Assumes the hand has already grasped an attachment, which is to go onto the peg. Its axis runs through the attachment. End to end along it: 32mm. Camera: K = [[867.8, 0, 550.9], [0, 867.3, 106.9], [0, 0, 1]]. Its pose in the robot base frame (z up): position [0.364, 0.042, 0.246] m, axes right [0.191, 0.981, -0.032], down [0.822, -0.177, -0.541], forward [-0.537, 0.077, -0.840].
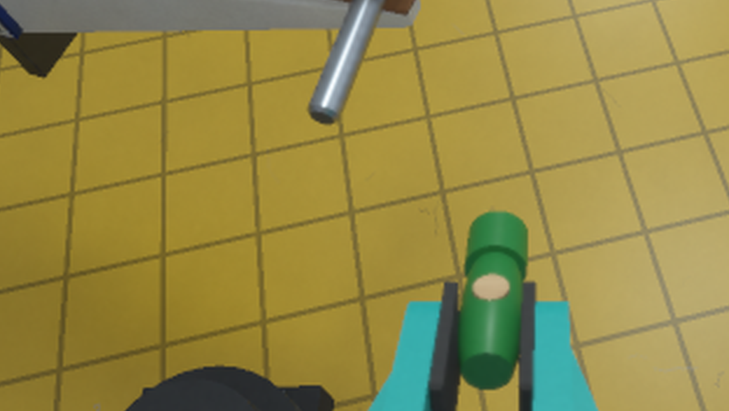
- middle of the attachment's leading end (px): [498, 233]
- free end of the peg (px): [321, 118]
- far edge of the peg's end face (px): [321, 123]
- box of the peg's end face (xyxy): [309, 111, 333, 124]
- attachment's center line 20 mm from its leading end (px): [492, 312]
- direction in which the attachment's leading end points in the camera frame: [0.00, -0.50, 0.86]
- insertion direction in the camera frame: [0.20, -0.83, 0.51]
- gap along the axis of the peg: 10.3 mm
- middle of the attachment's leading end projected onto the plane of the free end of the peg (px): [511, 183]
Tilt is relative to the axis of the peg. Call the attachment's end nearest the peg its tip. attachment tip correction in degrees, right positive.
2
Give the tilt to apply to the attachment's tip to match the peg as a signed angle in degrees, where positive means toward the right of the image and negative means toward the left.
+2°
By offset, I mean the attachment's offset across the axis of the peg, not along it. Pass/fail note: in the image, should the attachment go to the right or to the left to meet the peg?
To the left
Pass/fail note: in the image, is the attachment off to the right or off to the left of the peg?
Off to the right
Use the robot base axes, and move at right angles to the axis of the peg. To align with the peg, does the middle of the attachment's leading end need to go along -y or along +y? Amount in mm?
31.1 mm -y
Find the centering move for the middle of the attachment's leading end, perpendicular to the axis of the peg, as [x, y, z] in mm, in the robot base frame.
[-12.8, -31.1, 13.3]
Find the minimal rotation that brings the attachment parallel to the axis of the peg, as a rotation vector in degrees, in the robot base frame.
[11, 26, -12]
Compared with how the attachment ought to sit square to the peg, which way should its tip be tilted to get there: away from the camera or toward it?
Toward it
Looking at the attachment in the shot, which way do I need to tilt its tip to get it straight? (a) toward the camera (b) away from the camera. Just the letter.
a
